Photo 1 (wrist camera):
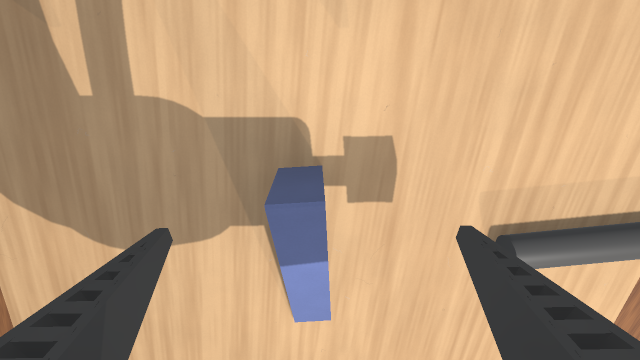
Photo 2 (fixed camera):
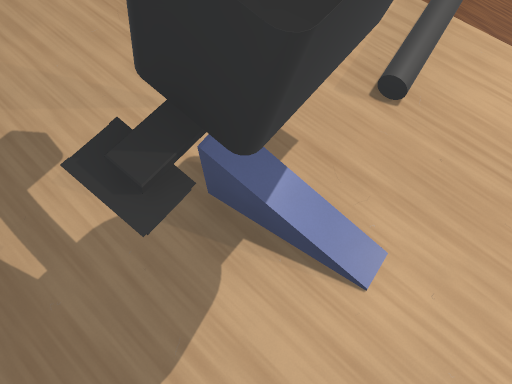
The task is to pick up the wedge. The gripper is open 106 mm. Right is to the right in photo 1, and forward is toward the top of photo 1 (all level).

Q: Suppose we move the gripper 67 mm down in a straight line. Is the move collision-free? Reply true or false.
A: false
